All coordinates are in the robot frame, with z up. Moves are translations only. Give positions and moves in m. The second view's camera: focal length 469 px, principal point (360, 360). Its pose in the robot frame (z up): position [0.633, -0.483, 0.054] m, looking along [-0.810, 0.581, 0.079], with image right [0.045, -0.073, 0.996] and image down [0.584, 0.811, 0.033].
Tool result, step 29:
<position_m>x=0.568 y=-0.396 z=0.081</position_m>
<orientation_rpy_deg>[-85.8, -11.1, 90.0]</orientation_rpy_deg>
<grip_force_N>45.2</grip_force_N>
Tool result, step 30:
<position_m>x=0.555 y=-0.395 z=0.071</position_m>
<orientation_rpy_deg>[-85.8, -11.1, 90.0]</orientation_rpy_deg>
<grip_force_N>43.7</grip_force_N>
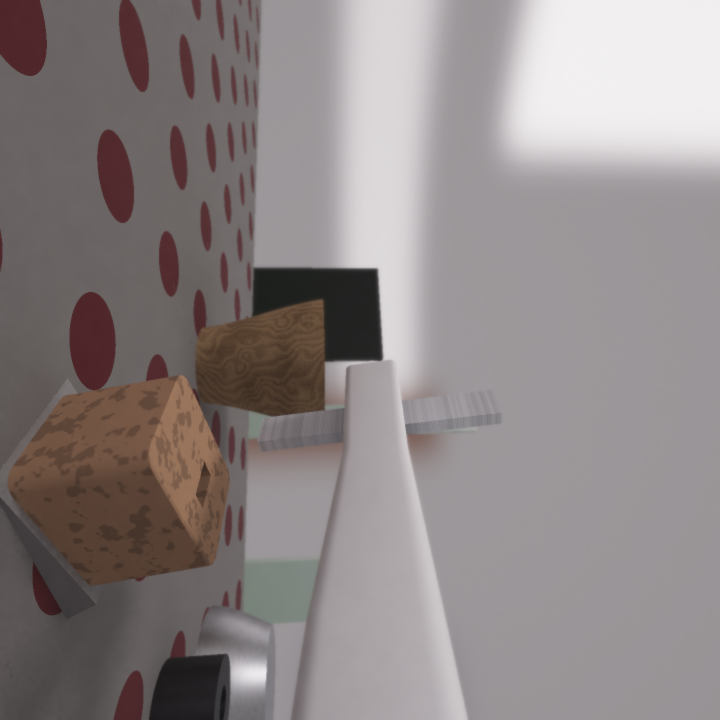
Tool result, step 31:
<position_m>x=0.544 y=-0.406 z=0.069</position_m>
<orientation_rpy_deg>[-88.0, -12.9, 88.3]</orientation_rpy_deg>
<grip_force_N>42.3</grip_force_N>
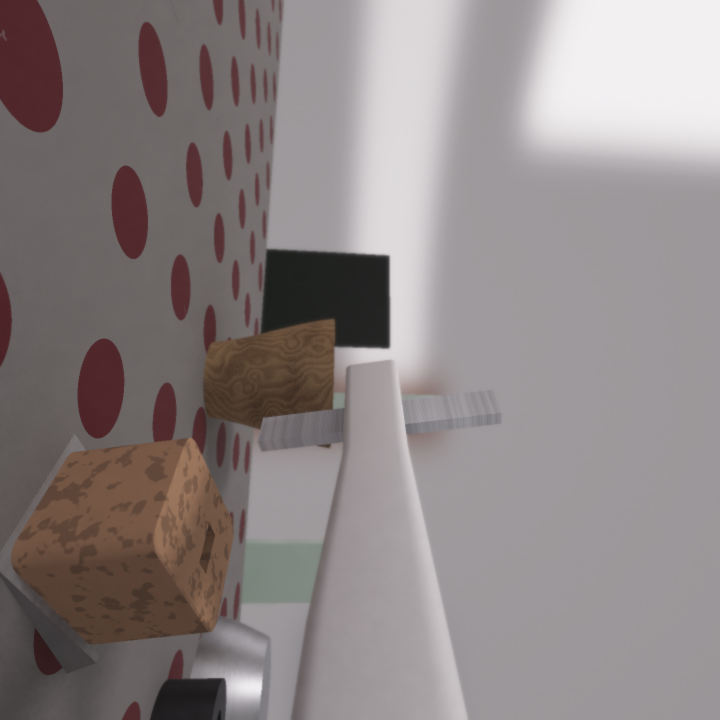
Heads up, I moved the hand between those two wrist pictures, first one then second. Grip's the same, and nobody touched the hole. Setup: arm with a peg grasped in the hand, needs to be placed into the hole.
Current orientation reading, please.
[-88.0, -12.9, 88.3]

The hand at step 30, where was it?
x=0.555 y=-0.395 z=0.071

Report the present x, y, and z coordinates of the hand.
x=0.544 y=-0.406 z=0.069
